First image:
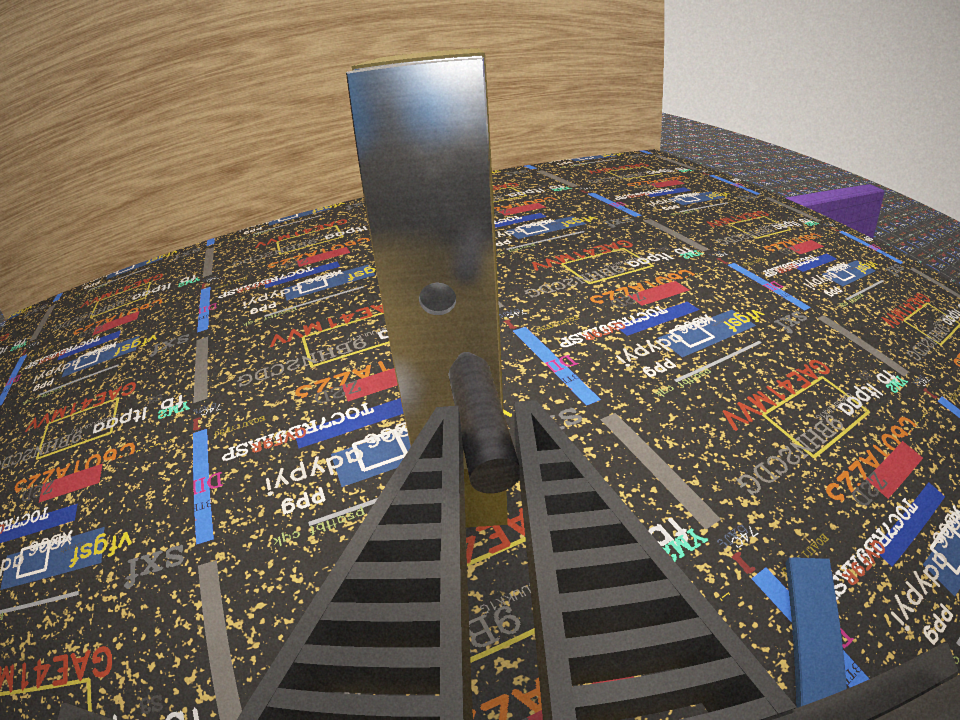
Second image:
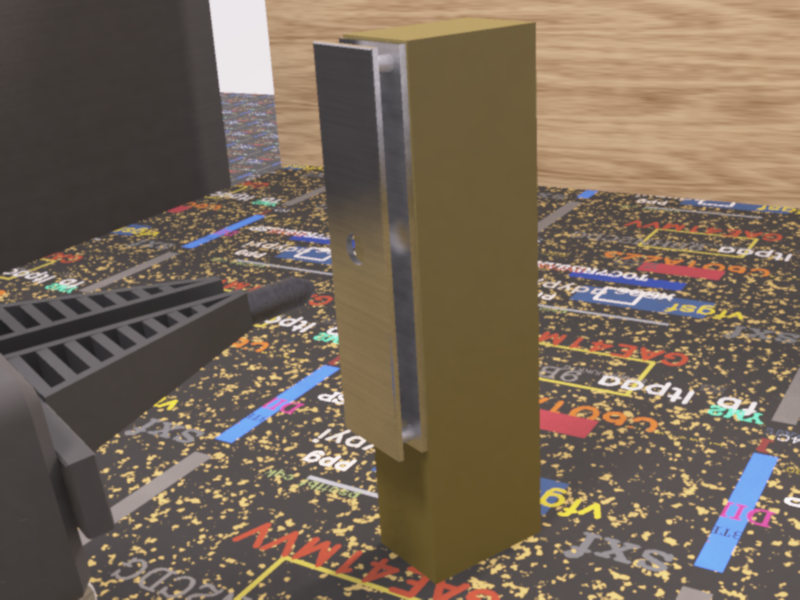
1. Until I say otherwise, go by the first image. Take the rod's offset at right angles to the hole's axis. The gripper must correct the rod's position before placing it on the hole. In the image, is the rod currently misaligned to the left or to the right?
To the right

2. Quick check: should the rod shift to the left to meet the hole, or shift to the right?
It should shift to the left.

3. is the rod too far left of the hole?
no

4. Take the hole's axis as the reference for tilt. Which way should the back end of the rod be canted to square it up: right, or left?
It should be canted left.

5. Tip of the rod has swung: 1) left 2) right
1

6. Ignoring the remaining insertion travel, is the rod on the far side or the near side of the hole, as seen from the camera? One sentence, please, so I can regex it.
It is on the far side.
